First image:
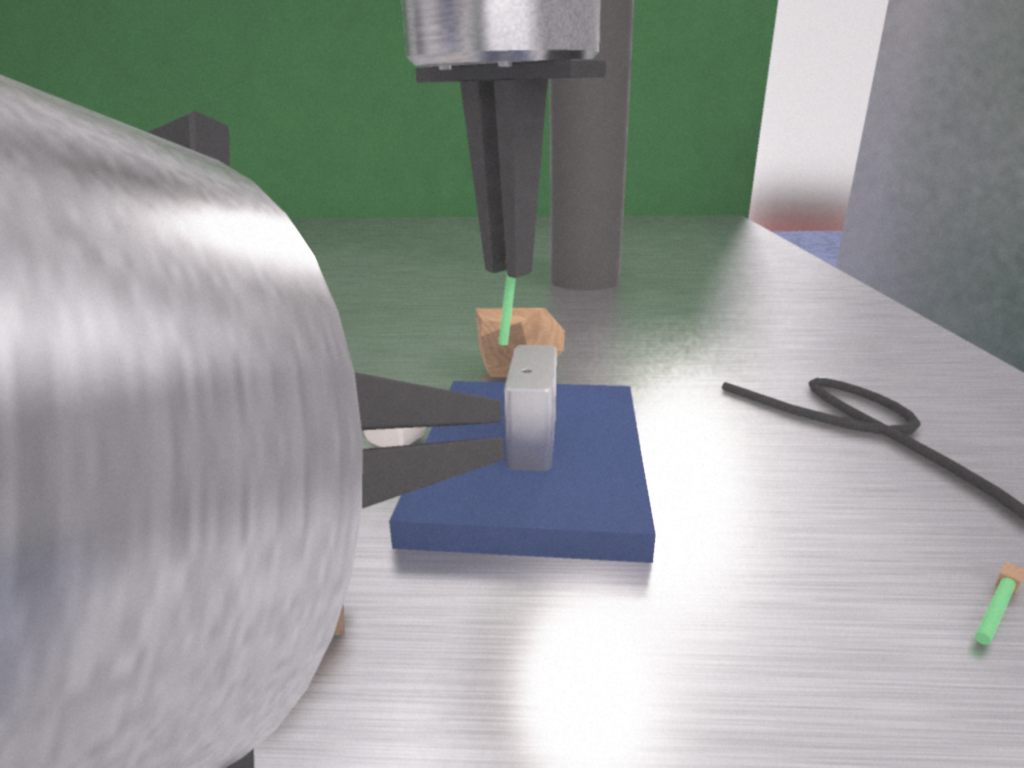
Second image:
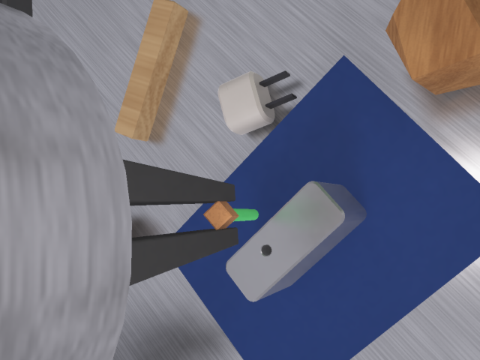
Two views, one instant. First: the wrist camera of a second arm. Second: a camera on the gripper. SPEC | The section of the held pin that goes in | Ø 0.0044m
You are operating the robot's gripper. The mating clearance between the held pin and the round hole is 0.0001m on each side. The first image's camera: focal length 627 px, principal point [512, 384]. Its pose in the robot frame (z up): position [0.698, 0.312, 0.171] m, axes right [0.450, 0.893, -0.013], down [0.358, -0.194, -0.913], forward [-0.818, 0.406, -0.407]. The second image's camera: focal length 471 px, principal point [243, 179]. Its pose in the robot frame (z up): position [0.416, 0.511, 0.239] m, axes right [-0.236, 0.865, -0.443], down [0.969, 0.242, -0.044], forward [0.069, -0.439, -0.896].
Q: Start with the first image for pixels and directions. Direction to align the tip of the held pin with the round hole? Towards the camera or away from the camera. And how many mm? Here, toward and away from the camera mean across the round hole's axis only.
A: towards, 10.4 mm

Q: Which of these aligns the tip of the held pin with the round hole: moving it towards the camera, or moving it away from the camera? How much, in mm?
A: towards, 10.4 mm

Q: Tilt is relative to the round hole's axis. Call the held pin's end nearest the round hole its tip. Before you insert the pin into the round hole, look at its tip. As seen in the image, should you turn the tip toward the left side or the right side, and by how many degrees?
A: The right side, 7.7 degrees

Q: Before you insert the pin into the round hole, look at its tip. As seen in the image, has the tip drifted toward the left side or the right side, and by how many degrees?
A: The left side, 7.7 degrees

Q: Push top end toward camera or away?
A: toward

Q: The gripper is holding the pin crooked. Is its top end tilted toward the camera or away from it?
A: away

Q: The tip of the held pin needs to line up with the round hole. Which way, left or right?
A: right

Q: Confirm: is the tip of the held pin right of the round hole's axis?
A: no
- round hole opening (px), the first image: [526, 370]
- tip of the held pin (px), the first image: [503, 343]
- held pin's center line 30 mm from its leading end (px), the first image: [510, 281]
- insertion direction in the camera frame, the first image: [0.01, 0.91, 0.41]
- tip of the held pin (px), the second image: [253, 214]
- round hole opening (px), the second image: [266, 250]
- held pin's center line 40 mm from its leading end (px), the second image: [223, 215]
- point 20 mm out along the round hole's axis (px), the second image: [245, 254]
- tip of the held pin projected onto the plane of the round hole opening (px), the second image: [263, 214]
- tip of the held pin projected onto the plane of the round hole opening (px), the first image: [503, 362]

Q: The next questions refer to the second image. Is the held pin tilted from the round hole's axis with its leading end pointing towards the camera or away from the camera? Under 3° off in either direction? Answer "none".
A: away

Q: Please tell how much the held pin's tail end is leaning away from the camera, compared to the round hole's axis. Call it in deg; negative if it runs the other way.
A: -11.4
